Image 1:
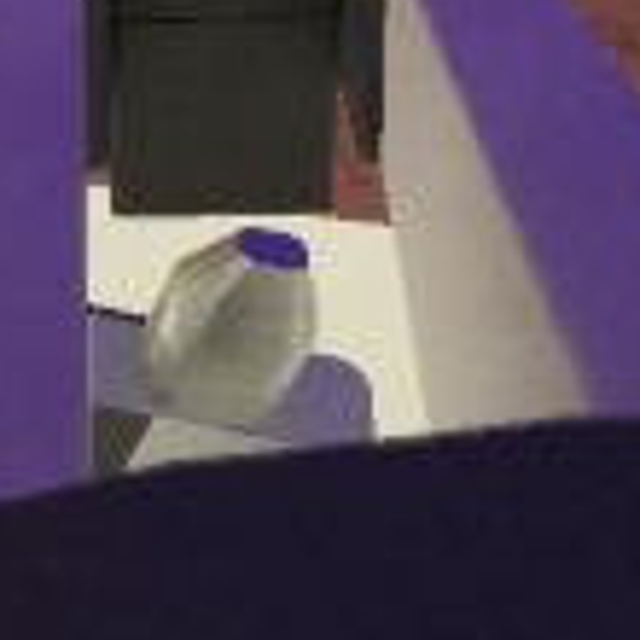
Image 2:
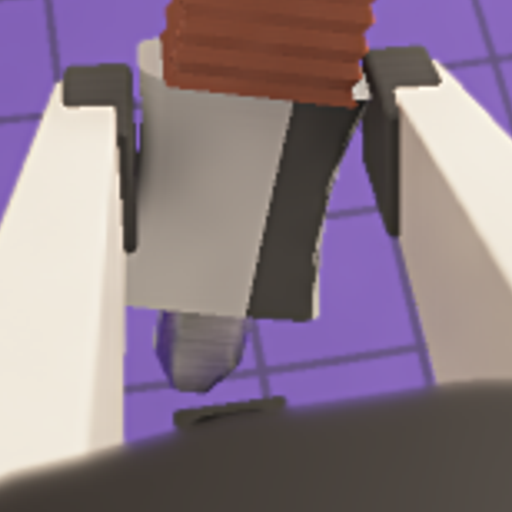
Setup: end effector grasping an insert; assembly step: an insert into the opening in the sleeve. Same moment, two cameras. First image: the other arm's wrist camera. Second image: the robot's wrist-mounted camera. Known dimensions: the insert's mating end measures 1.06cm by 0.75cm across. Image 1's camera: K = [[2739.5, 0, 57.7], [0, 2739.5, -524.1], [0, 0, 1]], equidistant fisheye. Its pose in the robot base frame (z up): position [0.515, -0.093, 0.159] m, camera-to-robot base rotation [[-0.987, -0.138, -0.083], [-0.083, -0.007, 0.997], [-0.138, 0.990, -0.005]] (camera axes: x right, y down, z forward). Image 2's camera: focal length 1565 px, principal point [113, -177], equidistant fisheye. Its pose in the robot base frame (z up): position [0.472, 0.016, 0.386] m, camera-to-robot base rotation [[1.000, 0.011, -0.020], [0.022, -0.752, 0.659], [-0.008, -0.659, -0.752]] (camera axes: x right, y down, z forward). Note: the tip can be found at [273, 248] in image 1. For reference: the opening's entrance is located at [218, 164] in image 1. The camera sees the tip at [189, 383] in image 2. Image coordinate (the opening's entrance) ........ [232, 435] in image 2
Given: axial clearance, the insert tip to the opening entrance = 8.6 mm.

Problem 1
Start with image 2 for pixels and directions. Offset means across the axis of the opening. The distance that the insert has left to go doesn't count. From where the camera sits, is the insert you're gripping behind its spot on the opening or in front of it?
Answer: Behind
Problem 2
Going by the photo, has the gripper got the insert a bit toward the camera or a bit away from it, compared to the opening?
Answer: A bit away from the camera, 2.1 mm.
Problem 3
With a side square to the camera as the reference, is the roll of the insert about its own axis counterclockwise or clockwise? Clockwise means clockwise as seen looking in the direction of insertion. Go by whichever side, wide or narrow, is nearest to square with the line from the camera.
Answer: Counterclockwise
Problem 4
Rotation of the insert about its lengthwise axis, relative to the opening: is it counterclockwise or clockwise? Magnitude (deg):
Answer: 1° counterclockwise
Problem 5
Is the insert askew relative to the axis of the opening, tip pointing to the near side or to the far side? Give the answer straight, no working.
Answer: Near side
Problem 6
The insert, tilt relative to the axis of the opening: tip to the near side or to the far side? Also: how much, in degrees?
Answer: 6° to the near side
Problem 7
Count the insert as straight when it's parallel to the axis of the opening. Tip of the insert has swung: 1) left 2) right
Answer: 1
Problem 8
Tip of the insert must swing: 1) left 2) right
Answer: 2
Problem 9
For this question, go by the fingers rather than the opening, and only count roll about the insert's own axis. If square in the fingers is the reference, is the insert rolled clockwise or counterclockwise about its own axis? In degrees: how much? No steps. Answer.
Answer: 1° counterclockwise
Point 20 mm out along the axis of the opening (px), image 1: [215, 392]
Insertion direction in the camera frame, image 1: [-0.02, -0.93, -0.38]
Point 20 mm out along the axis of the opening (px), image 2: [209, 323]
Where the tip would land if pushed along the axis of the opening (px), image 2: [200, 429]
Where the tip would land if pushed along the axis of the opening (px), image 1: [276, 146]
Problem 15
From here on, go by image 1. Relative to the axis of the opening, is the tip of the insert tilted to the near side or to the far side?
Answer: Near side
